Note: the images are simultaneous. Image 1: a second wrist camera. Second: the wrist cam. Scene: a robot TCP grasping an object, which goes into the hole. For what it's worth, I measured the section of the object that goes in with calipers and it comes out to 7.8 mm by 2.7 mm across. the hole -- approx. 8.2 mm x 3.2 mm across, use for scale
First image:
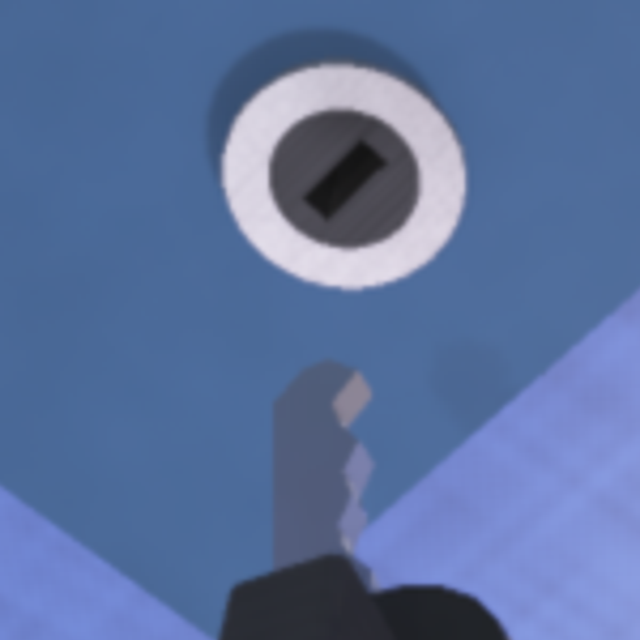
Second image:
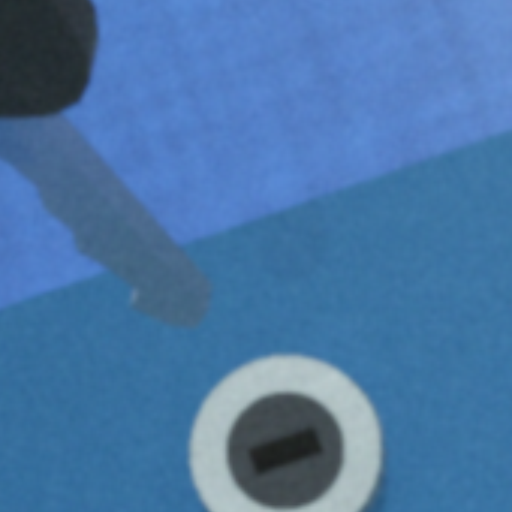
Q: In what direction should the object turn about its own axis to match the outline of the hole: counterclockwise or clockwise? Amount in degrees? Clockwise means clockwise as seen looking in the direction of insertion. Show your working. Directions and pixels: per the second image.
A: Across its tip, its midline runs from (184, 327) to (189, 301)
Matched to the hole, that would run from (190, 326) to (184, 302)
So it's rolled about 23° clockwise
=> 23° counterclockwise
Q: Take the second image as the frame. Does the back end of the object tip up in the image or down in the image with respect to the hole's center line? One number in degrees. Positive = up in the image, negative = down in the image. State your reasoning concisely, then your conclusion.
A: Tip at (187, 314)
20 mm back along its center line: (58, 176)
If it were straight, that would be at (63, 214)
The difference has a component of 38.8 px up in the image
At about 12.02 px/mm, that's 38.8 / 12.02 = 3.2 mm
Its back end leans asin(3.2 / 20) = 9° that way, so its tip points down in the image
=> +9
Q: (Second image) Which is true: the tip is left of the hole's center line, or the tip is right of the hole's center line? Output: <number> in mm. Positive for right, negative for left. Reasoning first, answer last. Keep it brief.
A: Tip at (187, 314), hole at (285, 450)
Gap along the axis ≈ 26.6 mm
Pushed straight in, it lands at (305, 410)
Its miss has a component of 19.9 px right
Scale that way ≈ 8.72 px/mm
Offset = 19.9 / 8.72 = 2.3 mm
=> +2.3
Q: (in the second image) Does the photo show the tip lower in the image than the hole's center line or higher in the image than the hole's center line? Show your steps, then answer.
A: Tip at (187, 314), hole at (285, 450)
Gap along the axis ≈ 26.6 mm
Pushed straight in, it lands at (305, 410)
Its miss has a component of 40.4 px up in the image
Scale that way ≈ 8.71 px/mm
Offset = 40.4 / 8.71 = 4.6 mm
=> higher
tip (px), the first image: (323, 376)
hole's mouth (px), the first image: (344, 180)
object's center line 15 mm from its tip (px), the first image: (327, 495)
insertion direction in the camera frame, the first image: [-0.03, -0.56, 0.83]
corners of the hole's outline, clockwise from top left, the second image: (247, 449), (315, 425), (323, 452), (255, 475)
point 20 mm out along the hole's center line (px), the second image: (197, 387)
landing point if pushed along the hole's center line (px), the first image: (347, 231)
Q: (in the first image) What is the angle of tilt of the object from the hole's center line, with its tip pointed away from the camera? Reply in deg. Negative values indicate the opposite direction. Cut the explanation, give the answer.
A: -6
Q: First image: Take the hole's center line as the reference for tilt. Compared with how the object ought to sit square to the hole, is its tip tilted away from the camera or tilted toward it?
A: Toward it
